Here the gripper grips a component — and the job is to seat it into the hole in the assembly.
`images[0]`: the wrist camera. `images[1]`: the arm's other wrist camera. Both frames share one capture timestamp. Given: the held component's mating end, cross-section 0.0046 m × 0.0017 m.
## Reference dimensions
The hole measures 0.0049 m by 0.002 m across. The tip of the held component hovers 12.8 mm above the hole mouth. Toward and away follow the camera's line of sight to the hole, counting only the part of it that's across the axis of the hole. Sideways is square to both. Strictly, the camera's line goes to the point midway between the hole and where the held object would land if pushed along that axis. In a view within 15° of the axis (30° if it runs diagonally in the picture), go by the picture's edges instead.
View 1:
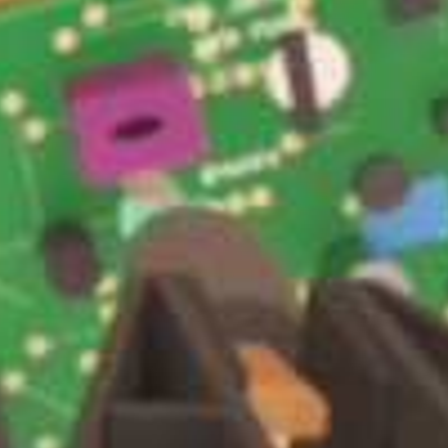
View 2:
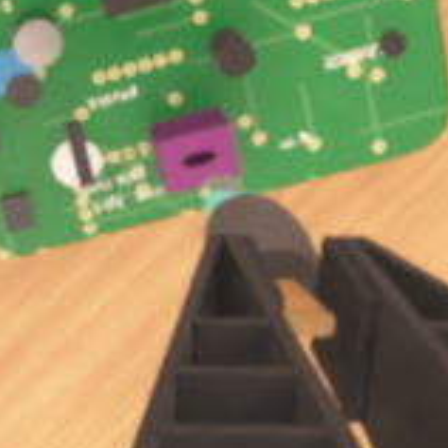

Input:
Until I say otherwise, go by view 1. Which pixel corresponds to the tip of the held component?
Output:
(146, 181)

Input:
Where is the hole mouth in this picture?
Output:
(137, 129)

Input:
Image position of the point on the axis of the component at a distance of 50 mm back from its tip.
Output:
(270, 416)

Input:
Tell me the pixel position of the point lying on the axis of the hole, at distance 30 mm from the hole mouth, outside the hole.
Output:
(196, 236)

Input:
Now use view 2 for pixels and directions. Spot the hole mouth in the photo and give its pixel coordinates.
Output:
(199, 159)

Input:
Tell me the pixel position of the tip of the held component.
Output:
(222, 181)

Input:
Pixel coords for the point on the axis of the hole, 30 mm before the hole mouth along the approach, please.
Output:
(234, 229)

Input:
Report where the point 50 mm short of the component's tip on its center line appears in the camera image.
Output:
(296, 323)

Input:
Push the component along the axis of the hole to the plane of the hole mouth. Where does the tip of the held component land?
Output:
(207, 153)

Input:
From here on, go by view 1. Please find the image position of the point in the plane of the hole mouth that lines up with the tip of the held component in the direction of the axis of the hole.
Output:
(124, 138)

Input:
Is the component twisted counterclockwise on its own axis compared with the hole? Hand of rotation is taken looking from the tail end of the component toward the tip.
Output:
no

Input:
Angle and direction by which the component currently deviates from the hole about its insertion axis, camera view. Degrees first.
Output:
17° clockwise

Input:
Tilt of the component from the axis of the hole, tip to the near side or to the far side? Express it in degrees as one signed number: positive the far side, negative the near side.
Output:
-1

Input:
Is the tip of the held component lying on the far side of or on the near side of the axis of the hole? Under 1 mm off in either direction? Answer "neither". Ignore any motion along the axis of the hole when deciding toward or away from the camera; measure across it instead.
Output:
neither
